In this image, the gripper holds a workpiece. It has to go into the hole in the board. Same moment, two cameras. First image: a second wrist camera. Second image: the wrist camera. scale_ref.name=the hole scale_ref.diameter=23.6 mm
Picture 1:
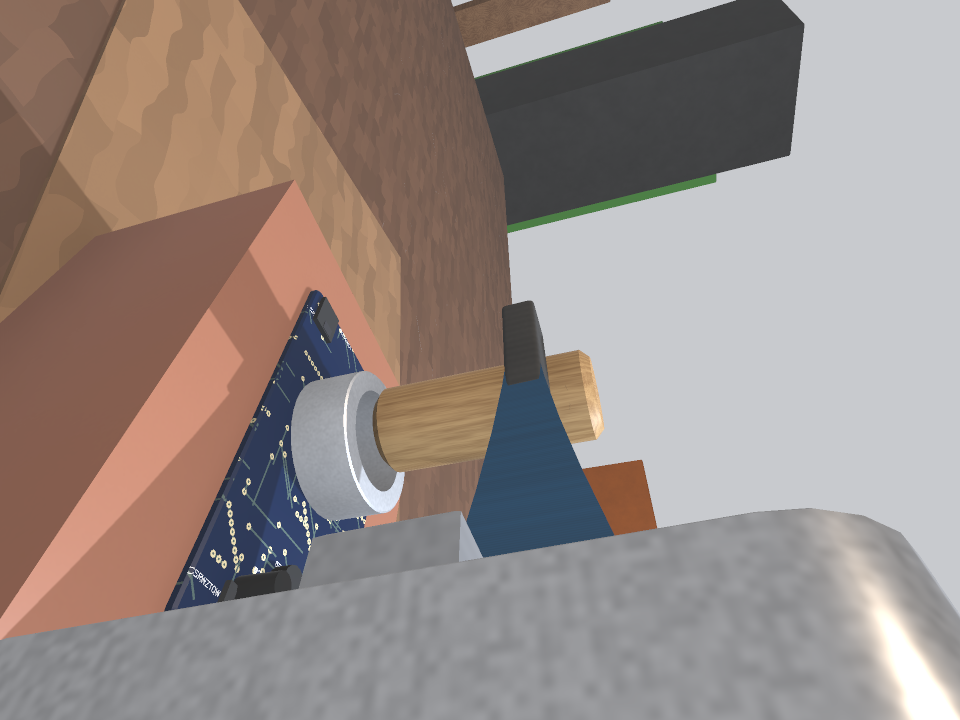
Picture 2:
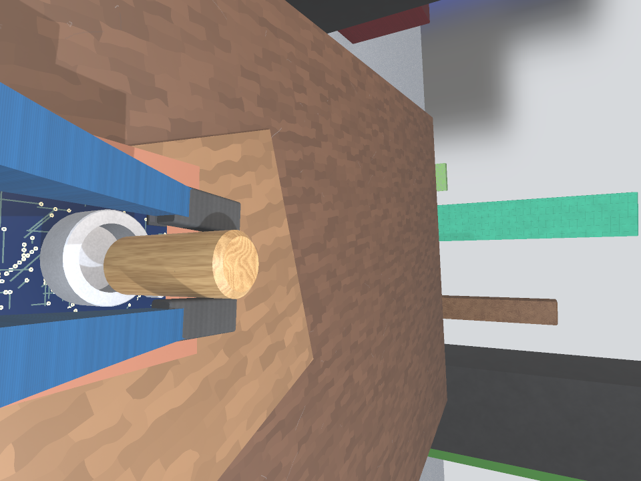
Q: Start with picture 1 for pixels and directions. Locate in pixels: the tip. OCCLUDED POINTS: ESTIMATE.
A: (387, 431)
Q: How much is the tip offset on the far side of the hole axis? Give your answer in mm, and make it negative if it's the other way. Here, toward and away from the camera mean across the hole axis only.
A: 5.6
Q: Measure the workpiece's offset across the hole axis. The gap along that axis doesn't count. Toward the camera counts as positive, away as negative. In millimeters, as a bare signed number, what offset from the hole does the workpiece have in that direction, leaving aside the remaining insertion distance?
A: -5.6
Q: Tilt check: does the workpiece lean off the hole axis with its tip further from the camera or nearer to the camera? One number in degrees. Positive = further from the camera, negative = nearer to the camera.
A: 0.6
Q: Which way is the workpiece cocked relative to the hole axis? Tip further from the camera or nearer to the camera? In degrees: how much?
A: further, 0.6°
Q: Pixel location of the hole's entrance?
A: (378, 440)
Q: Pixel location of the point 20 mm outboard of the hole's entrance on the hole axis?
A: (460, 425)
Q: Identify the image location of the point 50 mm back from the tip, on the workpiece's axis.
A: (593, 393)
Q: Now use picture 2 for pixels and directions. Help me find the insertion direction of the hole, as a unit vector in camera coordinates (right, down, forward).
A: [-0.89, 0.03, 0.45]
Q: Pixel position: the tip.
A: (127, 265)
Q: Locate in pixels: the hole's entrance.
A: (113, 257)
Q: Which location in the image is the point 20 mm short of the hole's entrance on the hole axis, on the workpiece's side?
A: (154, 257)
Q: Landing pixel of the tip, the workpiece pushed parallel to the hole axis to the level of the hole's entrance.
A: (126, 265)
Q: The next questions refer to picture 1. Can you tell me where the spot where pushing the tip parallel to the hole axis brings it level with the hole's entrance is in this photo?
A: (386, 431)
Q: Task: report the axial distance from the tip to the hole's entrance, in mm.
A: 0.2 mm
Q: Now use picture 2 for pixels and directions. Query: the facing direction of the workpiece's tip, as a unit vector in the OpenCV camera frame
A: [-0.89, 0.04, 0.46]
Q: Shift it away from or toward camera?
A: Toward
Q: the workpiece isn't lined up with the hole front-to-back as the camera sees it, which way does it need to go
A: forward, toward the camera
